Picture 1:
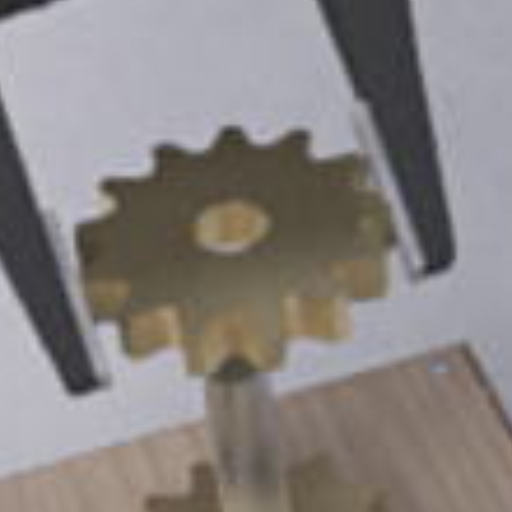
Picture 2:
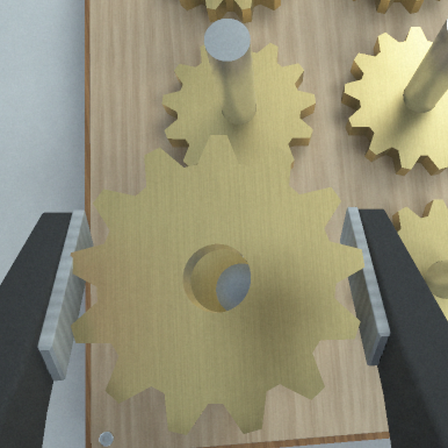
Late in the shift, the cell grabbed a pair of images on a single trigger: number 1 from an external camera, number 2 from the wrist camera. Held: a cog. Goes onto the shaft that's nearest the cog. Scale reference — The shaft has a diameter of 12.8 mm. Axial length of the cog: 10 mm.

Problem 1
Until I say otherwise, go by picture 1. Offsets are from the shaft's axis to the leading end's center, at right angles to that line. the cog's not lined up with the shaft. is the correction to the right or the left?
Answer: to the left
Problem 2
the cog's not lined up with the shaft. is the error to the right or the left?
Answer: to the right
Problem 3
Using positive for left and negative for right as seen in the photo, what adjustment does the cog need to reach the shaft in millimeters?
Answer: +3 mm
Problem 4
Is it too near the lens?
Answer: Yes
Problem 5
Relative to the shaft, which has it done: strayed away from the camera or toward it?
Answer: toward
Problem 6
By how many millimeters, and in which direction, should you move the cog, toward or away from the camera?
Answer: 1 mm away from the camera
